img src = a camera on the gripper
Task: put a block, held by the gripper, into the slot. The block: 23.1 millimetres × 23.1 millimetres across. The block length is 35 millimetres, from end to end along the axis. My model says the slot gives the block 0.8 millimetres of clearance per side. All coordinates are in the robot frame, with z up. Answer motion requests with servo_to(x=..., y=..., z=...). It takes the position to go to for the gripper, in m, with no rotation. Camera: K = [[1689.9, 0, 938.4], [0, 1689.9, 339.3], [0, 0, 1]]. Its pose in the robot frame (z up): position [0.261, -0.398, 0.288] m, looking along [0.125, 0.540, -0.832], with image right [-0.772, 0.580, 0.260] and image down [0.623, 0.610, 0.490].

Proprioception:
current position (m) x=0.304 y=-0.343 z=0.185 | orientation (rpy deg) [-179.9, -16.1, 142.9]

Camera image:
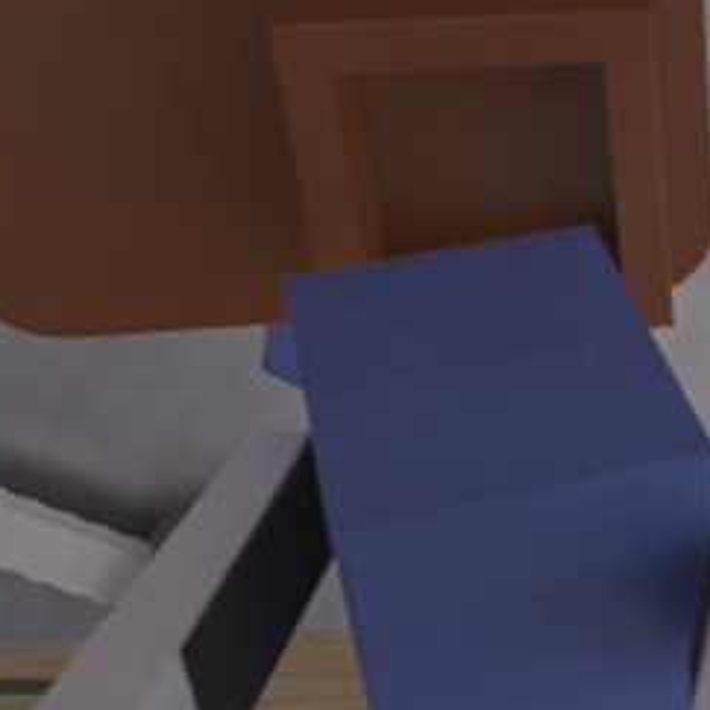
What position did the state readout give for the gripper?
x=0.304 y=-0.343 z=0.185
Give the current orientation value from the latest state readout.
[-179.9, -16.1, 142.9]
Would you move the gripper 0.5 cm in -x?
servo_to(x=0.299, y=-0.343, z=0.185)
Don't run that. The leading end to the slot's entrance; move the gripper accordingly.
servo_to(x=0.302, y=-0.341, z=0.150)
